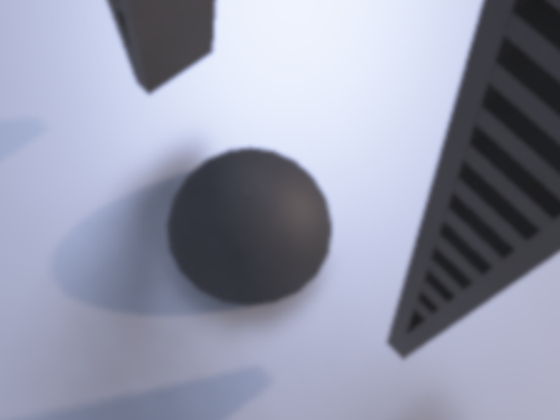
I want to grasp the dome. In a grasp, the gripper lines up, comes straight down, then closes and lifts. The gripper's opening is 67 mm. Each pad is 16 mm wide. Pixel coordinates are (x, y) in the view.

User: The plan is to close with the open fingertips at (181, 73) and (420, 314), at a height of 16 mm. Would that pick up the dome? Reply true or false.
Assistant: false
